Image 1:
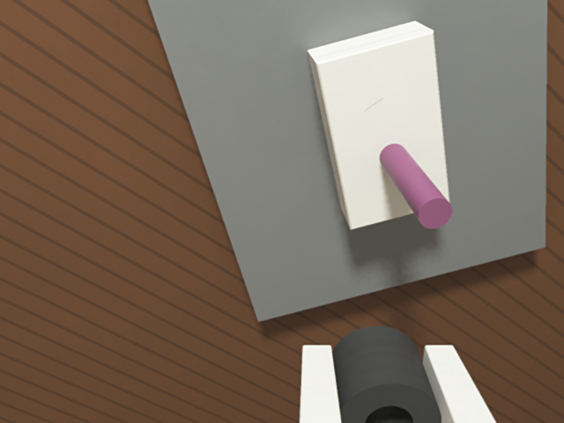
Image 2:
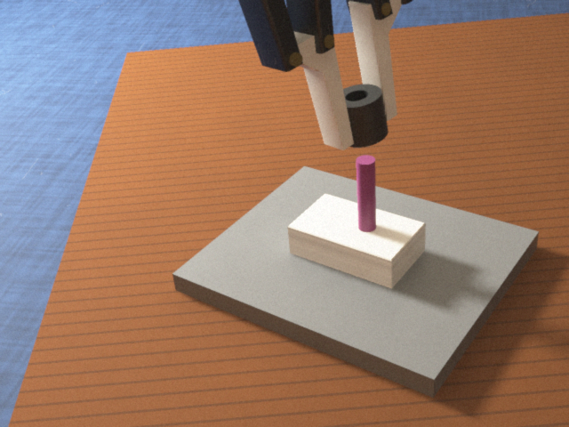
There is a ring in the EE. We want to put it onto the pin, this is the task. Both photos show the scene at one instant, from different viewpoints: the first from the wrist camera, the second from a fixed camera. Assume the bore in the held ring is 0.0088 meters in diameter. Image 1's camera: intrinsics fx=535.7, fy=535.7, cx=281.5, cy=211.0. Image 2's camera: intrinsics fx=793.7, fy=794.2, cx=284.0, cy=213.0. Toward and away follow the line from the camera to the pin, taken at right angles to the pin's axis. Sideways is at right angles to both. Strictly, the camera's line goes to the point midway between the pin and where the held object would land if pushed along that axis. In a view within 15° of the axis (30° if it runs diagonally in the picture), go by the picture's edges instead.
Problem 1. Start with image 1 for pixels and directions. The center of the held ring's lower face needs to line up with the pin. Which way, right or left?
right

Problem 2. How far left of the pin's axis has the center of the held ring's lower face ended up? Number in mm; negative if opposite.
27.2

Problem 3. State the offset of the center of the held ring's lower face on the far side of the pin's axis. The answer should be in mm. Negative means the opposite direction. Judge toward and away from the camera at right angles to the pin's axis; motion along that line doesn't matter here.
7.5

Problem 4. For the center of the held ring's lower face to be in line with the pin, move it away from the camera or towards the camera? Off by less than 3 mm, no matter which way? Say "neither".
towards

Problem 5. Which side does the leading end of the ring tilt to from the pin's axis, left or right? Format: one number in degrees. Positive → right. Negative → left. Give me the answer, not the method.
3

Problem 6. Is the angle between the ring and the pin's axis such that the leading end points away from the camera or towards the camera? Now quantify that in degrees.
away, 8 deg

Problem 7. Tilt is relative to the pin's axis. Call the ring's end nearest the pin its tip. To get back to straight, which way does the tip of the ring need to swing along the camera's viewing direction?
Toward the camera

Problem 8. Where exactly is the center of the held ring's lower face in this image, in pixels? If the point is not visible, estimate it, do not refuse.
x=373, y=362

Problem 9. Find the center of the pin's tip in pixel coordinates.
x=435, y=213

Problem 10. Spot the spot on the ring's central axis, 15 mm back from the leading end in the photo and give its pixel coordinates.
x=386, y=416

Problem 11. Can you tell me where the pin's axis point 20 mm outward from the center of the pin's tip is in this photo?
x=470, y=260

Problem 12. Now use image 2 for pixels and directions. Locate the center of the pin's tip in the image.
x=365, y=159

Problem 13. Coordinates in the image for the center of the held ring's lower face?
x=364, y=135

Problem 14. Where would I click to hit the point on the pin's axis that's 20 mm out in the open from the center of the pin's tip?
x=364, y=118

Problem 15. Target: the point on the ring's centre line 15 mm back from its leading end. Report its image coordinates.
x=357, y=100

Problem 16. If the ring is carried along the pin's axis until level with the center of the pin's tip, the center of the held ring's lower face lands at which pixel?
x=365, y=194

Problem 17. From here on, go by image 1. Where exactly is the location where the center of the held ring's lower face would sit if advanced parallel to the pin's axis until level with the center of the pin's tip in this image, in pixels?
x=346, y=285
